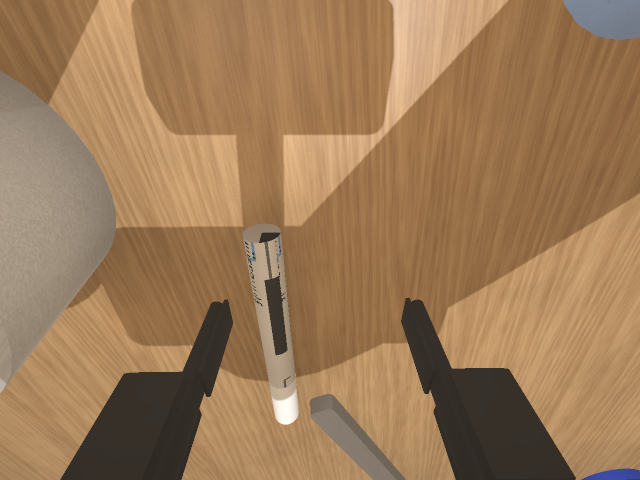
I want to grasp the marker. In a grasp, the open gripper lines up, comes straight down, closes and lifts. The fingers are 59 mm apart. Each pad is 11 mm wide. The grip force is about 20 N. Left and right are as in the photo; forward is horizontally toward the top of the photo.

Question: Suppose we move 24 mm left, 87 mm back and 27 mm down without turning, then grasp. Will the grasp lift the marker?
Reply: No

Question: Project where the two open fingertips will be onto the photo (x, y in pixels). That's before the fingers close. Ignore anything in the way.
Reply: (224, 387) and (327, 385)

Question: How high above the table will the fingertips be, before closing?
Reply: 16 mm

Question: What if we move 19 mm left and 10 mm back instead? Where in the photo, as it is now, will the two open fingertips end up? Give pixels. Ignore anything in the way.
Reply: (181, 331) and (345, 330)
